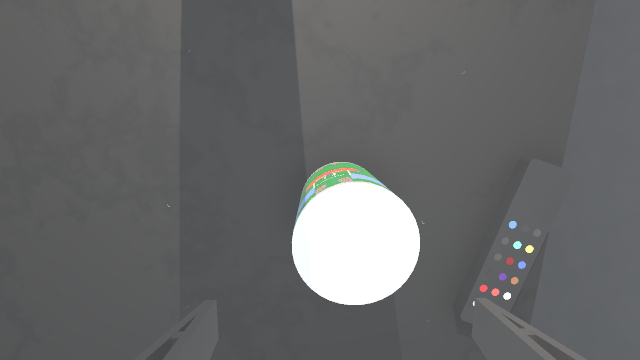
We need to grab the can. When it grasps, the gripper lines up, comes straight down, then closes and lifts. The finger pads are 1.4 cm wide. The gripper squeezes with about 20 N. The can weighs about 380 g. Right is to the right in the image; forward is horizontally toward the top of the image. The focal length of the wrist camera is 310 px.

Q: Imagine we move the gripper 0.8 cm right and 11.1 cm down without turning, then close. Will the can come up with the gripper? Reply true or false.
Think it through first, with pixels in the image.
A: Open fingertips: (279, 221) and (405, 221)
Their height above the table: 7.1 cm
Way in: clear.
The fingers overlap it by 3.9 cm from their tips.
Width at the pads: 7.3 cm
Once gripped, the pads press on it head-on.
Weight: about 380 g
Center of mass: (346, 218), 0.3 cm horizontally from the middle of where it's gripped
The pads can hold that.
Answer: true
